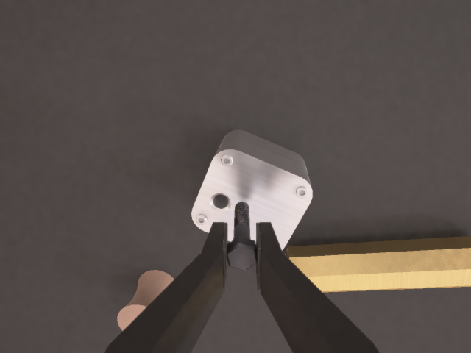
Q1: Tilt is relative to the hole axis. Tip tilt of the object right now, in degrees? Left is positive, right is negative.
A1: +5.0°
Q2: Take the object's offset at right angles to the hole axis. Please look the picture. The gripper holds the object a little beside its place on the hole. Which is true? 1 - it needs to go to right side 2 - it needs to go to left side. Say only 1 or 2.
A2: 2
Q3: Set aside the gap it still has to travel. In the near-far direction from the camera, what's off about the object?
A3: It's too near the camera.
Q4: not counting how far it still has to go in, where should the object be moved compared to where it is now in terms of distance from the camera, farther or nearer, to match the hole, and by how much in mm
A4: farther, 3.5 mm
